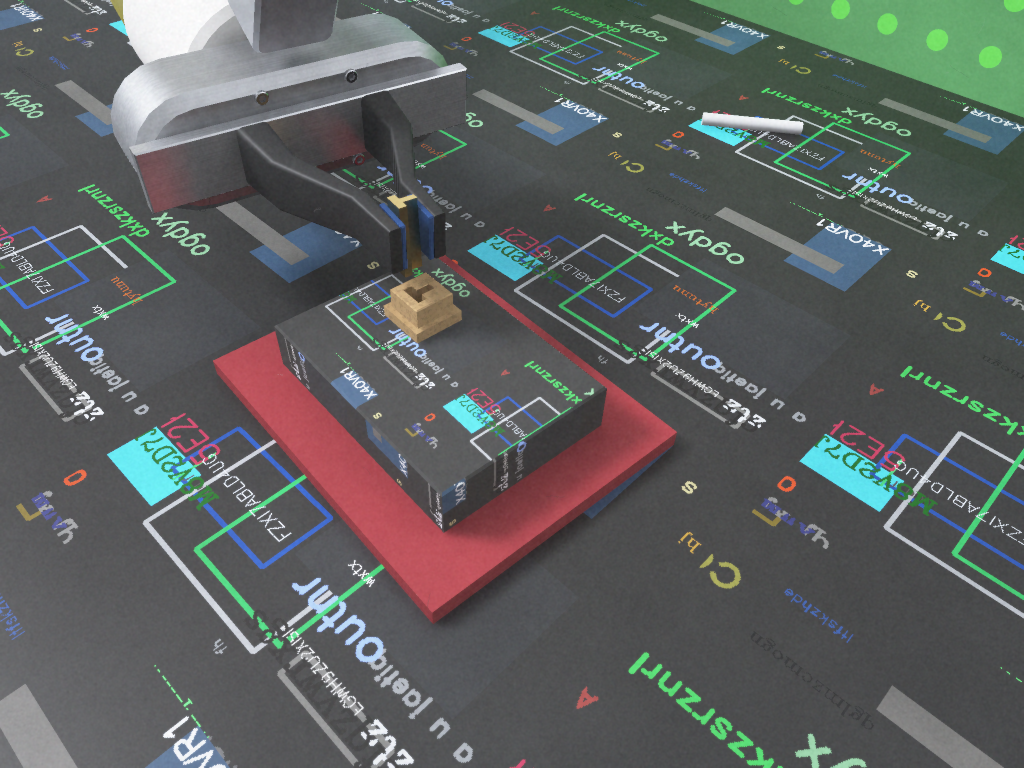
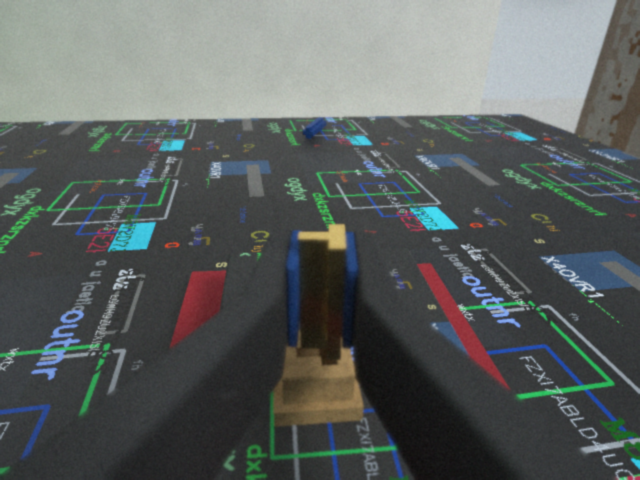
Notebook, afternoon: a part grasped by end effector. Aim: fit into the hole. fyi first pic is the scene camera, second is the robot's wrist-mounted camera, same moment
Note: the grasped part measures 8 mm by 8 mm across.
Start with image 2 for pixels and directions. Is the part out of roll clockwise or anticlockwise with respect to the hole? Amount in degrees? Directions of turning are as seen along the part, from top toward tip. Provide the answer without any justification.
Clockwise, 7°
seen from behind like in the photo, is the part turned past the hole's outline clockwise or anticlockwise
clockwise
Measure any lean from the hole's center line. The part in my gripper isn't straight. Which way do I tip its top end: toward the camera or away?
Away from the camera.
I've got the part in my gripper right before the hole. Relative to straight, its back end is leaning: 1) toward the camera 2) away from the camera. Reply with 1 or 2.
1
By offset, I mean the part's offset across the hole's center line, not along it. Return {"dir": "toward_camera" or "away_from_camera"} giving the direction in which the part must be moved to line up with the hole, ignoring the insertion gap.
{"dir": "away_from_camera"}
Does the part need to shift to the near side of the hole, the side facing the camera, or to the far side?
far
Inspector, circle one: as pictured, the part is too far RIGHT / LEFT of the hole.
Right
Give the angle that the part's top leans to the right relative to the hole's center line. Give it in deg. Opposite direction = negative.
-1
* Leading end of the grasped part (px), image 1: (410, 268)
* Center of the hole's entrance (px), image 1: (421, 290)
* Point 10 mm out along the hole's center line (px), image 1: (419, 267)
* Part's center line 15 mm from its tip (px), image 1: (406, 229)
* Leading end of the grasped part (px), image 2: (320, 344)
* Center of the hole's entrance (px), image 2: (315, 351)
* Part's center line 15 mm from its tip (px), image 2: (321, 286)
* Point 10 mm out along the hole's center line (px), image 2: (316, 315)
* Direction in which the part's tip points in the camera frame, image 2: [-0.01, 0.85, 0.52]
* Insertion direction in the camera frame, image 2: [-0.03, 0.88, 0.48]
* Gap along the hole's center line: 6.7 mm
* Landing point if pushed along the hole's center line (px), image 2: (319, 368)
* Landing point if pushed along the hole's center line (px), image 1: (411, 283)
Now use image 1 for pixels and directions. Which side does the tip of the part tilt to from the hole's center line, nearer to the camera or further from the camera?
Nearer
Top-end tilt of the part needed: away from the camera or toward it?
The top end needs tilting 3° toward the camera.
